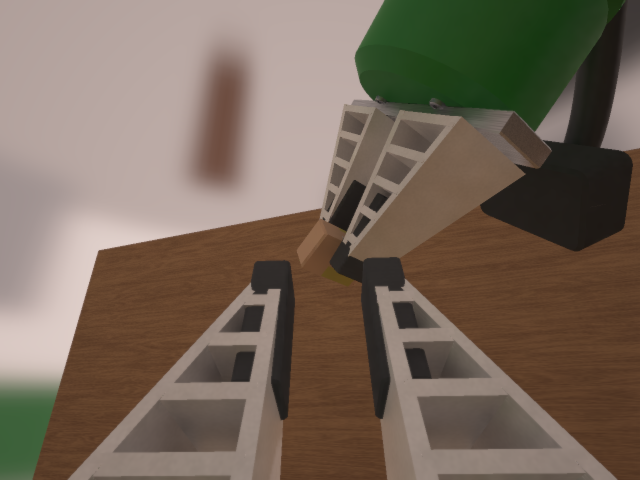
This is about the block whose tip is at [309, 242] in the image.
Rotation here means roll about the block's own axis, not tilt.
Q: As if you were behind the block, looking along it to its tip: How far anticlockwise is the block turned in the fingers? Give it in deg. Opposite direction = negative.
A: 12
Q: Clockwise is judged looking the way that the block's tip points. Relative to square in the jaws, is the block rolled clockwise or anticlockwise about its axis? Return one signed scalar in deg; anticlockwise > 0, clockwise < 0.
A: 12
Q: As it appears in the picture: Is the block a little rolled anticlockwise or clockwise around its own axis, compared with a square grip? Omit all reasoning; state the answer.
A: clockwise
